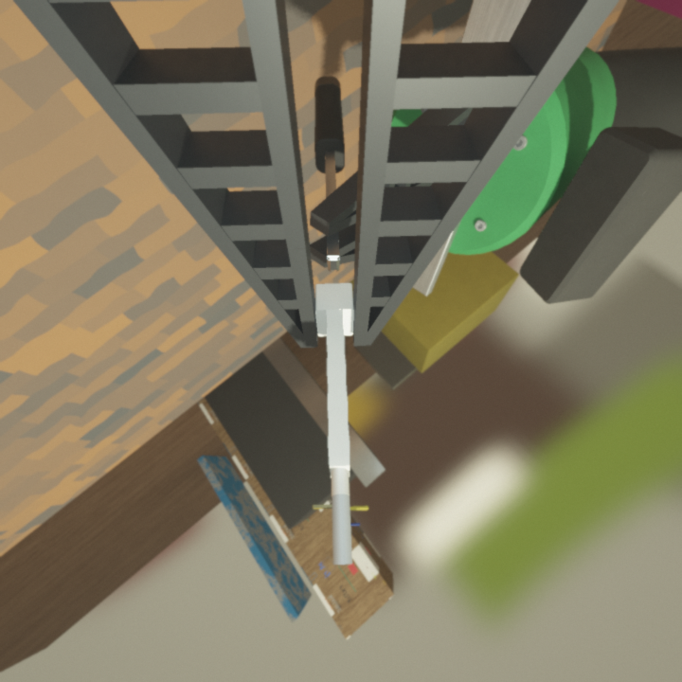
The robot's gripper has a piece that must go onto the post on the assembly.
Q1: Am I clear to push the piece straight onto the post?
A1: Yes. It's lined up and straight, so guide it straight on.

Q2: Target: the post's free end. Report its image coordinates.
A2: (333, 265)

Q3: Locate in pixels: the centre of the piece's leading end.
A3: (334, 297)

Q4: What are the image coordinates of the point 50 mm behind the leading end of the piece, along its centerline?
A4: (340, 503)

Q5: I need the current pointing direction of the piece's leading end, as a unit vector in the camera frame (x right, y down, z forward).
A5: [-0.04, -0.84, 0.53]

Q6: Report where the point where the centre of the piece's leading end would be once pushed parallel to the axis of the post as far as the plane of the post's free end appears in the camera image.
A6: (333, 265)

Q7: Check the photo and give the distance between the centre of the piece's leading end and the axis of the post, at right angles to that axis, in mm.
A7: 0.1 mm
